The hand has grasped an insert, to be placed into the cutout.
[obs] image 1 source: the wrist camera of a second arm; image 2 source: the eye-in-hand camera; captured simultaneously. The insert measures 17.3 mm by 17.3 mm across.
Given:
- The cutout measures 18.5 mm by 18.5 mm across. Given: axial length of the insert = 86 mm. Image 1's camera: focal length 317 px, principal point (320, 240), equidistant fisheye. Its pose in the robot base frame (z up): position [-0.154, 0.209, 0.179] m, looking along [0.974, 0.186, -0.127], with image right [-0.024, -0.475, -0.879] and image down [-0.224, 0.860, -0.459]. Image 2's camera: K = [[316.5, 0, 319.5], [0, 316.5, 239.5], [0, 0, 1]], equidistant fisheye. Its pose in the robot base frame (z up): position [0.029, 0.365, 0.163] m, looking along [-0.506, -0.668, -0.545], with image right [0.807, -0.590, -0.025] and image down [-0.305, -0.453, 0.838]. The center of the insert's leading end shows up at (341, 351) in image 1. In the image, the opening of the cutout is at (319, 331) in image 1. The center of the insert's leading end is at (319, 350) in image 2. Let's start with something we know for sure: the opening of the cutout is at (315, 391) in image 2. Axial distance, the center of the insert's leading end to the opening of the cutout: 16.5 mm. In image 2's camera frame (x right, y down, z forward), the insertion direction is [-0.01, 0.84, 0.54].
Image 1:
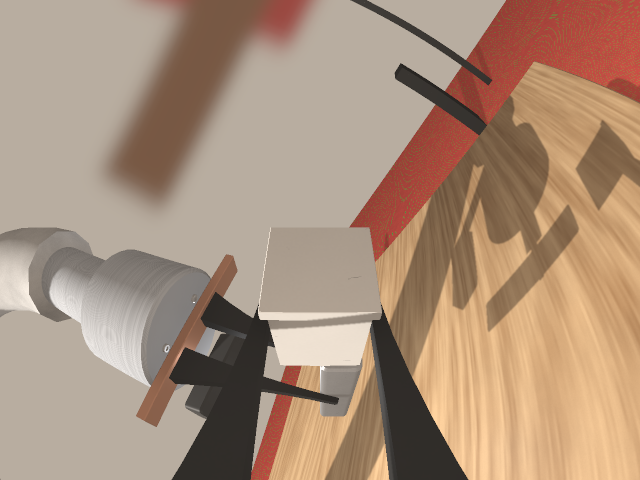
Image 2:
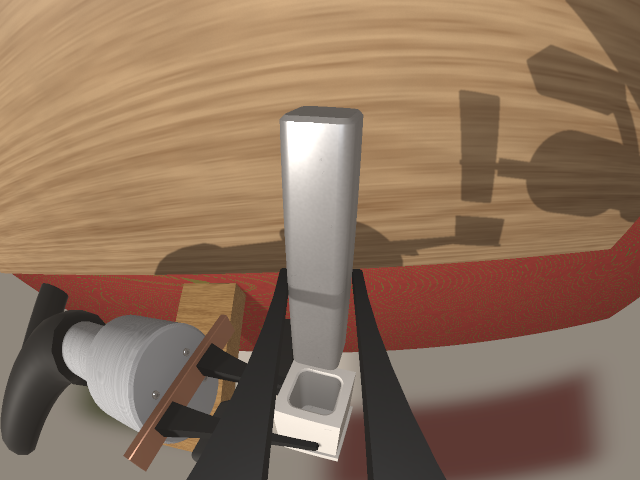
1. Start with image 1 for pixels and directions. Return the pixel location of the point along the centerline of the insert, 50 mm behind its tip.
(335, 388)
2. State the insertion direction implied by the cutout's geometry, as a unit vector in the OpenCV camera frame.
[0.00, -0.70, -0.71]
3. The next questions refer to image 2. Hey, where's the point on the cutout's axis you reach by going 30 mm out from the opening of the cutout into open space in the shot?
(315, 346)
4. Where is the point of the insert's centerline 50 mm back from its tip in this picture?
(321, 241)
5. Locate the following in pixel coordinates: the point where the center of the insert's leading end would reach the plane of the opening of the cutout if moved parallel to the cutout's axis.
(319, 373)
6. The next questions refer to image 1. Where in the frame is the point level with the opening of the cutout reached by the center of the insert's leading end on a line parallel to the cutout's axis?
(343, 333)
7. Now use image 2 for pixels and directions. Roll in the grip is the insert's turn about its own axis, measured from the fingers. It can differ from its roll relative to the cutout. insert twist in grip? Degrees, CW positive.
+15°
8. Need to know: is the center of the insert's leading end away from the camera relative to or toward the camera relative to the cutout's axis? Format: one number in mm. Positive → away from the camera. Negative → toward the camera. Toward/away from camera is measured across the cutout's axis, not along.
+9
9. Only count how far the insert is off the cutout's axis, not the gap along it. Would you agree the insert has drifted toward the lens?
No
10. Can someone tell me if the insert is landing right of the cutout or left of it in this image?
It's landing right of it.
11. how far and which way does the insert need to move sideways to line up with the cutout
2 mm left
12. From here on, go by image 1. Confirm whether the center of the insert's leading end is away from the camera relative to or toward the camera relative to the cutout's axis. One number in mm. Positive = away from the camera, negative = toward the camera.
0
